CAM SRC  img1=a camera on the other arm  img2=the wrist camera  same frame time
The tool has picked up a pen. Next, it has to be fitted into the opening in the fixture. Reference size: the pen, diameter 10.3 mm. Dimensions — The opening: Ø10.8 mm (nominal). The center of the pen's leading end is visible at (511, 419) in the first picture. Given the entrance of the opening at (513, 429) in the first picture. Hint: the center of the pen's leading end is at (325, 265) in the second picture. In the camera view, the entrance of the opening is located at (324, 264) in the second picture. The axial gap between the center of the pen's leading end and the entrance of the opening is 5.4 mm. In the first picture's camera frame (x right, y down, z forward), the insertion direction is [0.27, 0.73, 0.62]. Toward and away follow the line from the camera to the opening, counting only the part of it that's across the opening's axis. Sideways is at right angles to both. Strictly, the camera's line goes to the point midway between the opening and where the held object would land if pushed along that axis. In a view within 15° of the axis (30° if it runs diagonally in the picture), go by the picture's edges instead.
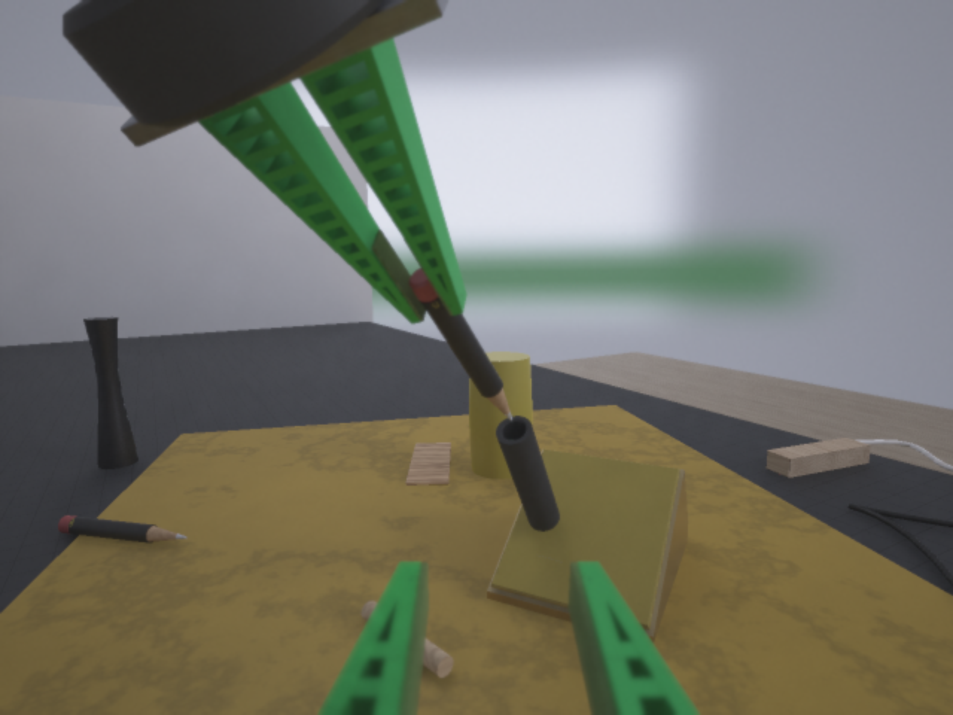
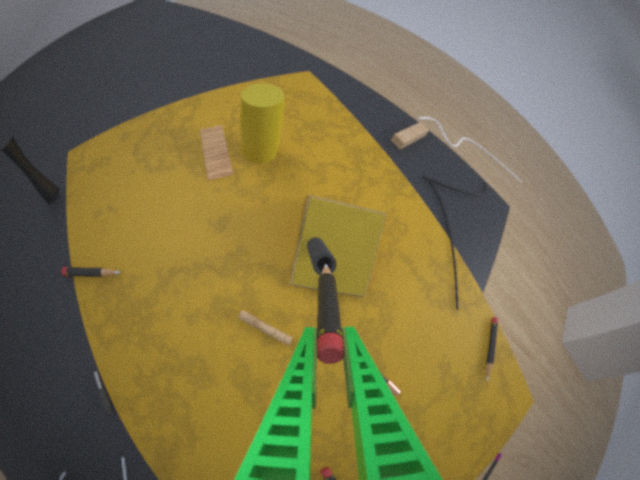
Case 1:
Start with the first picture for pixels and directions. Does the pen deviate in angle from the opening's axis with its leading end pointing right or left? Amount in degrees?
9° right
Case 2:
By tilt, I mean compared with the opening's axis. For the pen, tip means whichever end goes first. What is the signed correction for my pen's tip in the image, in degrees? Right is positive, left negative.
-9°
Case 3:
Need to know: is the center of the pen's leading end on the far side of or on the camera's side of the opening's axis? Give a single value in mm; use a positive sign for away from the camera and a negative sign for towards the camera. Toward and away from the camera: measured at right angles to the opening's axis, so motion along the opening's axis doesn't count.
1.0
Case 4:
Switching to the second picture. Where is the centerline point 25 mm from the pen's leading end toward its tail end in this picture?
(326, 282)
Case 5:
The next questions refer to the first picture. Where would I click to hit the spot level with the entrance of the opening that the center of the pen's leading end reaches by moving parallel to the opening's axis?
(514, 427)
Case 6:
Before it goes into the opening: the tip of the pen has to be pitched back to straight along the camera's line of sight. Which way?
Toward the lens
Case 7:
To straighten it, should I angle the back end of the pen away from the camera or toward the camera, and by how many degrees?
Away from the camera, 5 degrees
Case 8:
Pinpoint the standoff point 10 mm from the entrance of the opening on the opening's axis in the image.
(508, 414)
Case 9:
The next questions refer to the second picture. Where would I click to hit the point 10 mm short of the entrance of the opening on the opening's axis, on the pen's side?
(326, 268)
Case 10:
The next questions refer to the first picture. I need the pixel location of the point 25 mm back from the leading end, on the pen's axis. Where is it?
(489, 384)
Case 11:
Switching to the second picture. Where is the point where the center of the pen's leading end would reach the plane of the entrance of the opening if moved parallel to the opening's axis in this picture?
(324, 263)
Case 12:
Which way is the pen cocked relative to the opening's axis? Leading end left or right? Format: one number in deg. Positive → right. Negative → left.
9
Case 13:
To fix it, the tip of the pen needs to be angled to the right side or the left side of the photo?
It needs to be angled to the left side.
